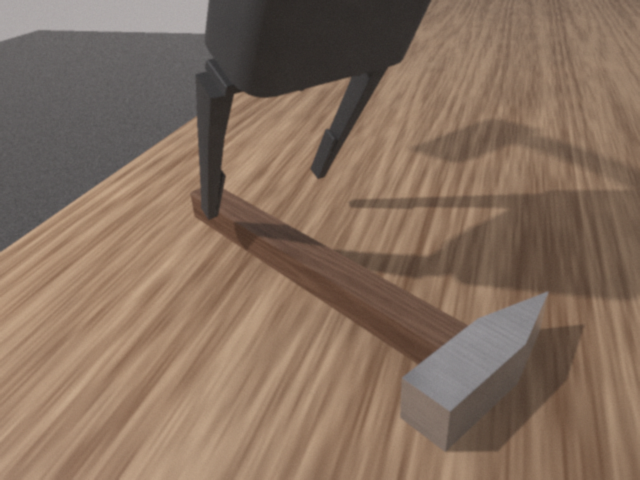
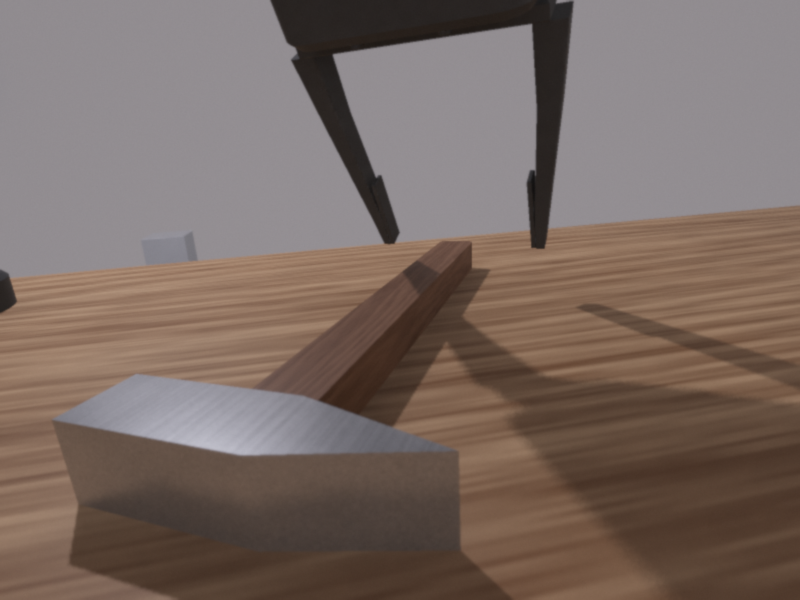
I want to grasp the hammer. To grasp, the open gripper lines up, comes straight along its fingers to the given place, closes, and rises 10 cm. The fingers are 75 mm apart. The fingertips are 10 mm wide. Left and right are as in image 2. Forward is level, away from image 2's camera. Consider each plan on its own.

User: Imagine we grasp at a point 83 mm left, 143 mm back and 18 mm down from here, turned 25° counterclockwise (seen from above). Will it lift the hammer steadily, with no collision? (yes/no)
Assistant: yes

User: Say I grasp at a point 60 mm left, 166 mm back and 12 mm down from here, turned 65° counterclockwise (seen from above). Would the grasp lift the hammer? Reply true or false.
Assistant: true
